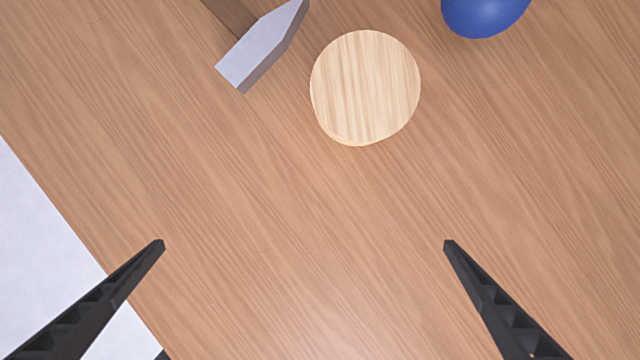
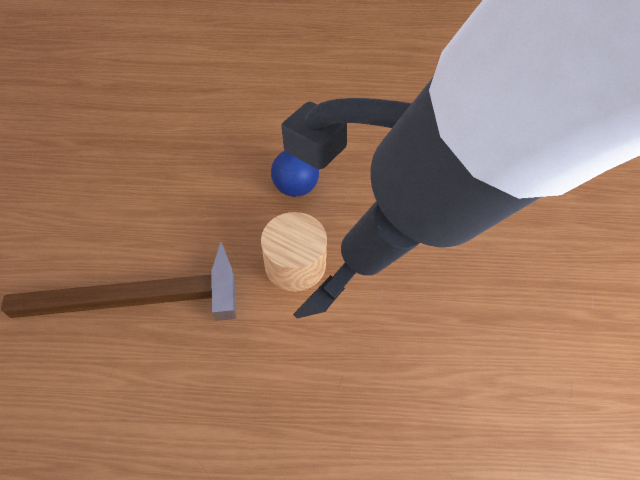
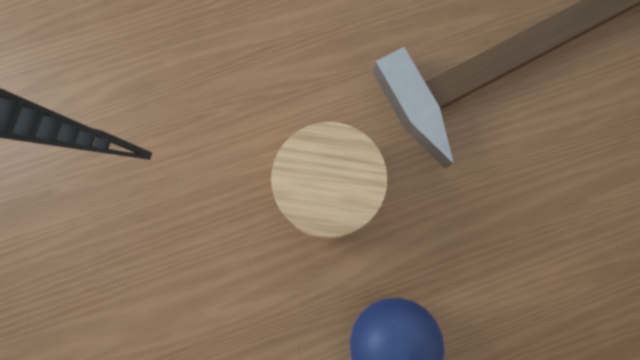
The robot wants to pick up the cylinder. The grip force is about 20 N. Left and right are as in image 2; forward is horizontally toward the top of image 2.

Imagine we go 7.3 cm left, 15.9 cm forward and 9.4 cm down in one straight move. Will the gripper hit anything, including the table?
Yes
